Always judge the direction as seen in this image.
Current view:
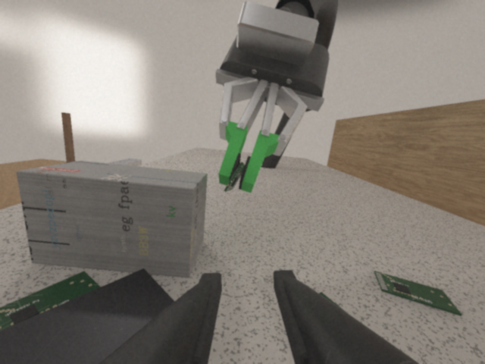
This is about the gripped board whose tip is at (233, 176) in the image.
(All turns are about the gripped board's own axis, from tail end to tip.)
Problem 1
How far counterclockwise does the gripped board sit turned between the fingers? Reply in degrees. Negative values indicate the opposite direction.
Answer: -15
